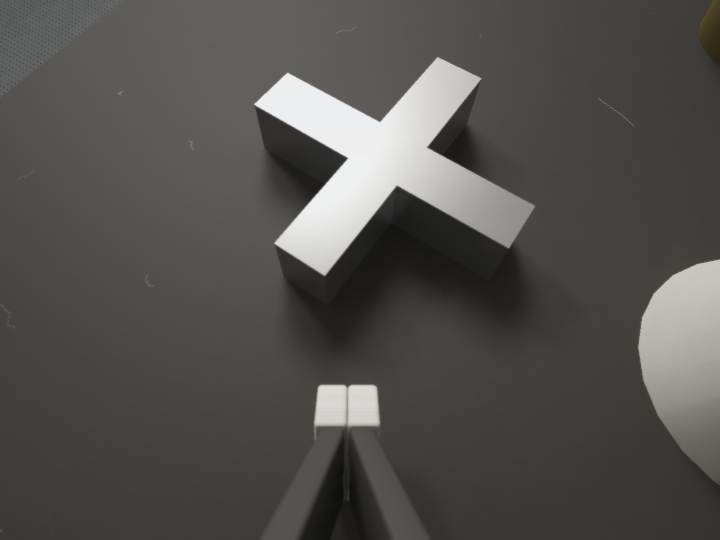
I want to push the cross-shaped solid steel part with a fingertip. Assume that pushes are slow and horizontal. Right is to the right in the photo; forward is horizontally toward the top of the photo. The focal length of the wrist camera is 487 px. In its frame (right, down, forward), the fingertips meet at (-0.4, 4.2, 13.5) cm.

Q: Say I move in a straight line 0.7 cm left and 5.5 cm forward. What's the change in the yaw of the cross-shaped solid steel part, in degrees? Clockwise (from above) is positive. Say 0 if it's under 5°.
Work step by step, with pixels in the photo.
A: The push goes from (347, 422) to (327, 248).
In the photo, it goes mostly up.
The center of mass is at (385, 174).
The push's line passes left of the center of mass.
Pushing up, left of the center of mass, turns it clockwise.
Answer: 15
